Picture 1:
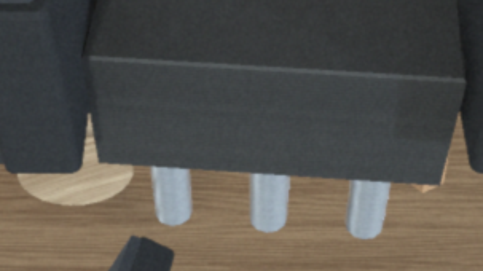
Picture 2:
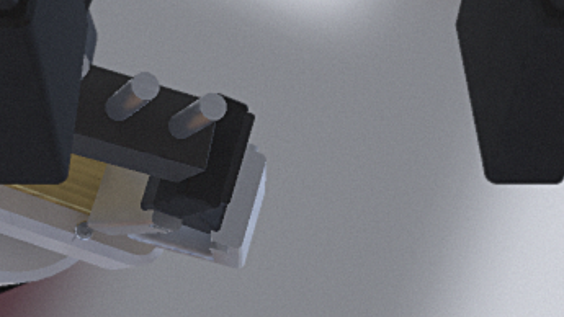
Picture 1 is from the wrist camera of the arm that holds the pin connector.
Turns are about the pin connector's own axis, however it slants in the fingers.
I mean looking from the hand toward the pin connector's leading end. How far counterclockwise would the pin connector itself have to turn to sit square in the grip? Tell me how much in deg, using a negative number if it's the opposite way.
5
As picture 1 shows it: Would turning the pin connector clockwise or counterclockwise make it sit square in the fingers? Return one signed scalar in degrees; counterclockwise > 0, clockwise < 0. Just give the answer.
5
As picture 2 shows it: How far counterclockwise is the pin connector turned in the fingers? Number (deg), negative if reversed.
5
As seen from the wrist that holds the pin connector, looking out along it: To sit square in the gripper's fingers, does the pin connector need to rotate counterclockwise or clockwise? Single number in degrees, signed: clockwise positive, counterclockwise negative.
-5
